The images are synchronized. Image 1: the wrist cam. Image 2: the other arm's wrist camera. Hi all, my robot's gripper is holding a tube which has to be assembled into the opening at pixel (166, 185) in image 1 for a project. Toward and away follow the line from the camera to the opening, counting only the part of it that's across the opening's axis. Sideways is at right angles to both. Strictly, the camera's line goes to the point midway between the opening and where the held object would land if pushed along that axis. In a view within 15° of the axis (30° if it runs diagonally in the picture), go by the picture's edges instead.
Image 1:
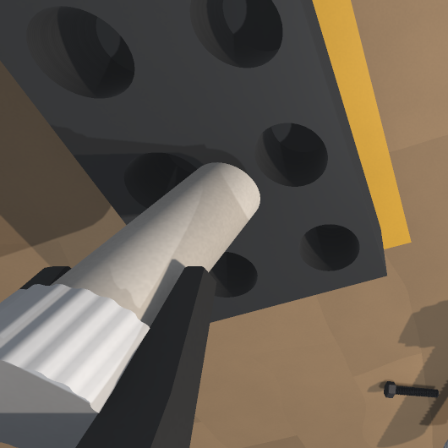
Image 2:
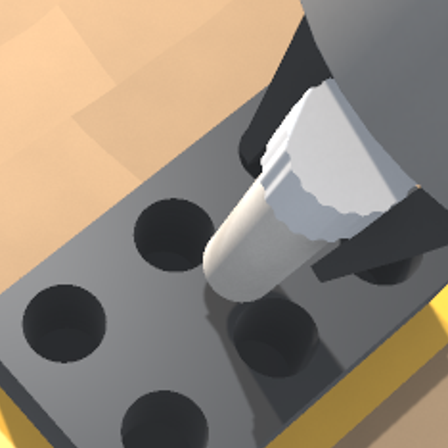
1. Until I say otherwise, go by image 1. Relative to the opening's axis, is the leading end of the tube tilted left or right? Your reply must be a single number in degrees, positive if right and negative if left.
9
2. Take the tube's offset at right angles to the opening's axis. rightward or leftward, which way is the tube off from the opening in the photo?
rightward
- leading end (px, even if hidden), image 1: (228, 190)
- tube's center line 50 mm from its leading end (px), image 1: (73, 346)
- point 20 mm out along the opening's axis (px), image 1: (131, 225)
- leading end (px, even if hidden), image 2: (239, 265)
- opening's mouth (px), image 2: (276, 337)
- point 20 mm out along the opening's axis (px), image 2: (299, 300)
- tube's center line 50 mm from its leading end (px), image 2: (330, 171)
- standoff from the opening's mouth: 6 mm
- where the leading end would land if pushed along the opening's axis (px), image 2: (234, 278)
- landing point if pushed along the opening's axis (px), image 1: (234, 180)
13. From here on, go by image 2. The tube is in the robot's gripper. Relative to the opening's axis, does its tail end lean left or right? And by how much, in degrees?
right, 10 deg
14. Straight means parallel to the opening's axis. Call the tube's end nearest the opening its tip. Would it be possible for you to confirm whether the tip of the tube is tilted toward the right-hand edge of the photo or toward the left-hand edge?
It is tilted toward the left-hand edge.
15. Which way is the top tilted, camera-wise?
Toward the camera.
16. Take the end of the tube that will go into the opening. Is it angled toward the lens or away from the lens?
Away from the lens
